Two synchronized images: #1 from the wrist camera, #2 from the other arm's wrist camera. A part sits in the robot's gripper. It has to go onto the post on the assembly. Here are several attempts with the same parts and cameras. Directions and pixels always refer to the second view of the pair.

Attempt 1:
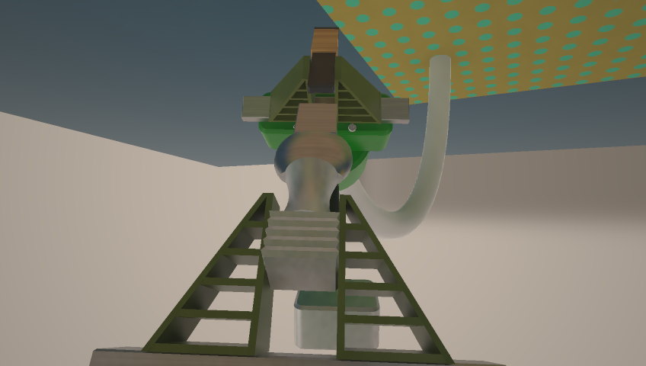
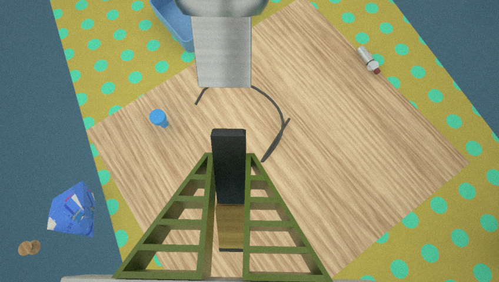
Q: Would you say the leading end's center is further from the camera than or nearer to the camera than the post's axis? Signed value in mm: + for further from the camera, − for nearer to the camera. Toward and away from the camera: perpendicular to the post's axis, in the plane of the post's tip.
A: 0
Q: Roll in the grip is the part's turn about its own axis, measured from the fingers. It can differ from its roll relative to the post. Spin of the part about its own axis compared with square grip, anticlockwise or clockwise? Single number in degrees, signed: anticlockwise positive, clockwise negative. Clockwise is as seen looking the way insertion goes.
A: 0
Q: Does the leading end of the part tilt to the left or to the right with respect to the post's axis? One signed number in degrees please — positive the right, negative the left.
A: 0
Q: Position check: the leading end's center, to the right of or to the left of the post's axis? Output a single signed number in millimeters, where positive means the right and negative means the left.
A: 0
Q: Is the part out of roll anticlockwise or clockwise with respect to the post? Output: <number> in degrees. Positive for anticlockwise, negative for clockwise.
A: 0
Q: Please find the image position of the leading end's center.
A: (225, 82)

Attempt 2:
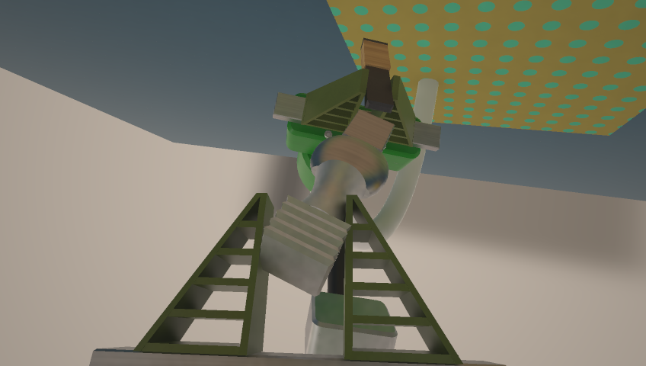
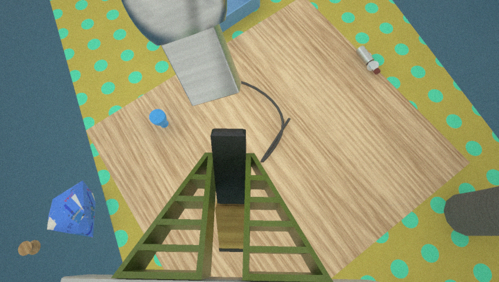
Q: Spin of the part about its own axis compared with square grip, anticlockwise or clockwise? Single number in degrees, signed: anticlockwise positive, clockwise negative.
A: -15
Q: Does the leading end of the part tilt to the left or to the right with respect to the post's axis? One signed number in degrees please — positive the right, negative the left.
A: 19
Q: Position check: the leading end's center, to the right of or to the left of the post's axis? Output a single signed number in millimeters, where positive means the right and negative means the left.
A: -3
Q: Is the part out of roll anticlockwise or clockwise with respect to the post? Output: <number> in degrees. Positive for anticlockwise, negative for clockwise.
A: -2
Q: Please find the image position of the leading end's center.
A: (217, 94)

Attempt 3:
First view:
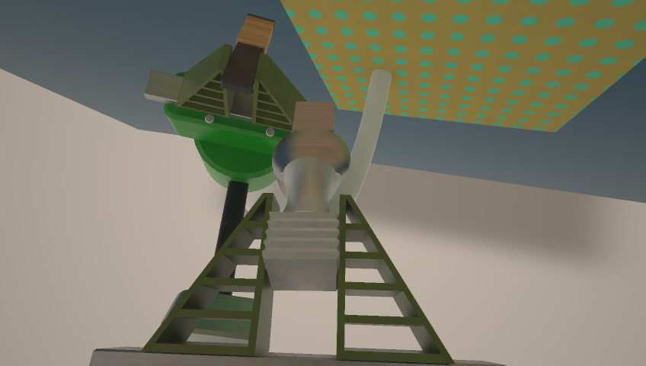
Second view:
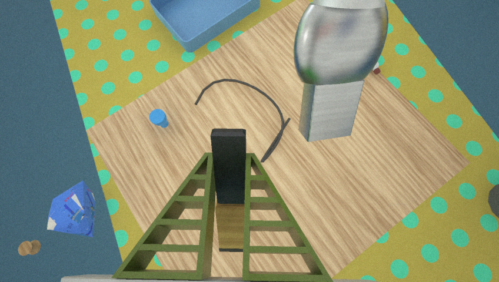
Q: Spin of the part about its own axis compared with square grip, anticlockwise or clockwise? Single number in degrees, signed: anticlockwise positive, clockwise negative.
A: 0
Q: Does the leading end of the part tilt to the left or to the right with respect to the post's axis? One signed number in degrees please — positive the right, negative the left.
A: 0
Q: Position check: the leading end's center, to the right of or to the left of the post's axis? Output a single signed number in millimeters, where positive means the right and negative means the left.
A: 34
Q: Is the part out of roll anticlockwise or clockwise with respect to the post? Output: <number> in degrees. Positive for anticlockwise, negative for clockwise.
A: 16
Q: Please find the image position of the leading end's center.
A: (324, 132)
